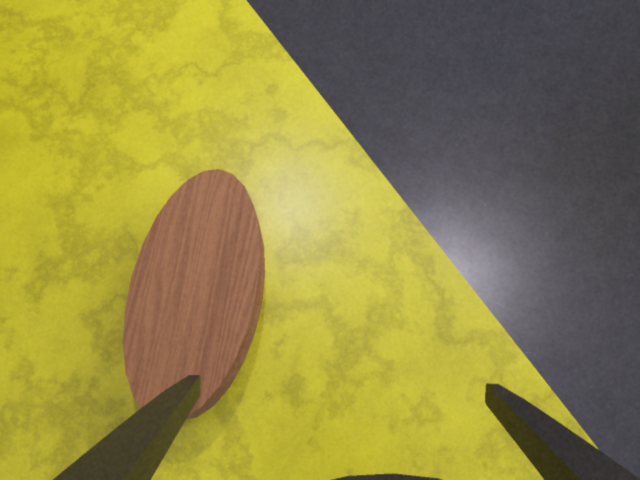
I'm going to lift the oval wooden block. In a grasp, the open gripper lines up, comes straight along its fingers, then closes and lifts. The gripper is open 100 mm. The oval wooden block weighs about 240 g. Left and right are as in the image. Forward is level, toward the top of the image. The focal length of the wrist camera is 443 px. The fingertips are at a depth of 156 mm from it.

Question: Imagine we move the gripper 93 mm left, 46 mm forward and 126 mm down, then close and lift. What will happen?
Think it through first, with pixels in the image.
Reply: Open fingertips: (110, 316) and (263, 320)
Their height above the table: 33 mm
Way in: clear.
The fingers overlap it by 4 mm from their tips.
Width at the pads: 80 mm
Once gripped, the pads press on it about 10° from head-on.
Weight: about 240 g
Center of mass: (200, 289)
The pads can hold that.
Answer: It's held firmly, and lifts cleanly.

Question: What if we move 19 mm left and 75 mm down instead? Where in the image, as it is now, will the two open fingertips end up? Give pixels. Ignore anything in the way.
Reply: (198, 389) and (394, 394)

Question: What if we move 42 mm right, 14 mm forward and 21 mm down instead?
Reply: (320, 350) and (564, 357)

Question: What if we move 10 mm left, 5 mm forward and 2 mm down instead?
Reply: (175, 369) and (454, 376)

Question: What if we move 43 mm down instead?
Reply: (224, 387) and (449, 394)

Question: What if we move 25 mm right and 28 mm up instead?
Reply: (263, 381) and (606, 390)

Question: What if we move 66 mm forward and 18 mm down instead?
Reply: (224, 227) and (451, 234)
